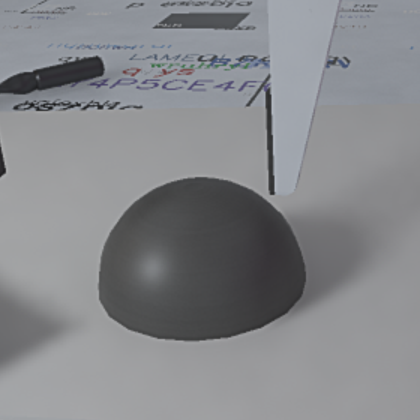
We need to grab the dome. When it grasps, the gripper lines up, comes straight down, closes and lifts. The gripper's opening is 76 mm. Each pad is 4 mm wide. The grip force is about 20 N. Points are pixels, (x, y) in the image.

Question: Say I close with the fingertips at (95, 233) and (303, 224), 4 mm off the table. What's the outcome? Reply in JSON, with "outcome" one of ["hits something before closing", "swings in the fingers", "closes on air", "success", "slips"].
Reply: {"outcome": "slips"}
